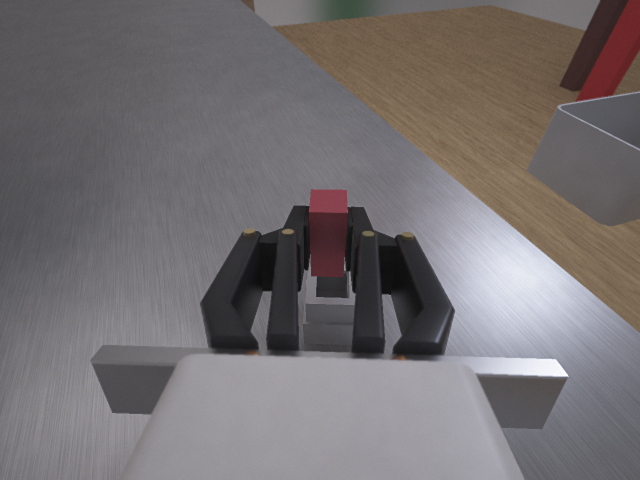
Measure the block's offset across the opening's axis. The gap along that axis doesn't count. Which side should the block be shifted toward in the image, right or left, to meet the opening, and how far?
Right, 2.8 mm
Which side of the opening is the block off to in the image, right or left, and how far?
Left, 2.8 mm
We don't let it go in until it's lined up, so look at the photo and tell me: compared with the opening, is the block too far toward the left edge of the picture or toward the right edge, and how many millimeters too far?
Toward the left edge, 2.8 mm
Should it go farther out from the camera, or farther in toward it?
Farther out from the camera, 4.2 mm.
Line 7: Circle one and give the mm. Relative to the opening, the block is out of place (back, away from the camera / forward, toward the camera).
Forward, toward the camera, 4.2 mm
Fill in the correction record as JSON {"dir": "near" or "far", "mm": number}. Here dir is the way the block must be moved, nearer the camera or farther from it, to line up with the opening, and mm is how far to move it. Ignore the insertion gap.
{"dir": "far", "mm": 4.2}
